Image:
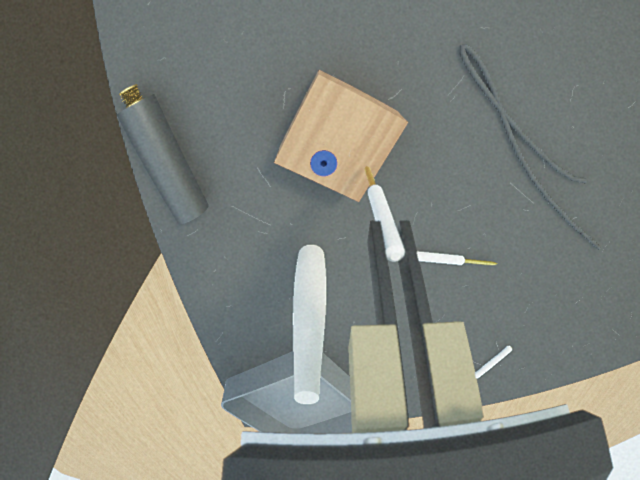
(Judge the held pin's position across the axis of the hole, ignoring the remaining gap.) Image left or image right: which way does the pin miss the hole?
Image right

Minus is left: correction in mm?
-27.0 mm
